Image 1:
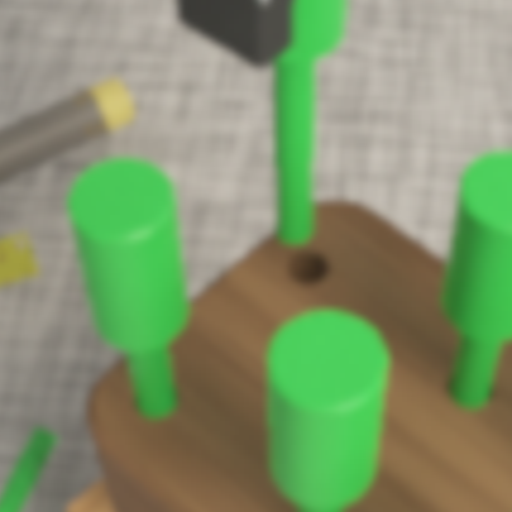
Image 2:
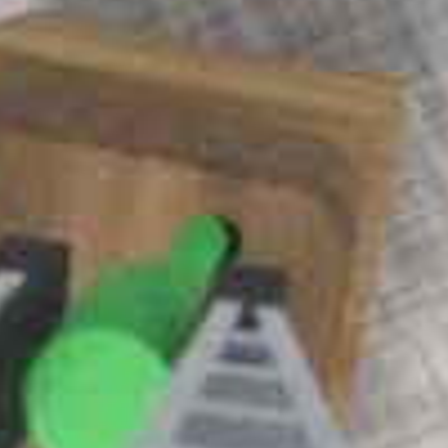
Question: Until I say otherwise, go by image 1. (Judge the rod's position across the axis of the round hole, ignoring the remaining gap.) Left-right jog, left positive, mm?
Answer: -2.4 mm
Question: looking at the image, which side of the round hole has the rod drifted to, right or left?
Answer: left
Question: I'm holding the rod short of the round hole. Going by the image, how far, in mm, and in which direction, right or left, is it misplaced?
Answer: 2.4 mm, left
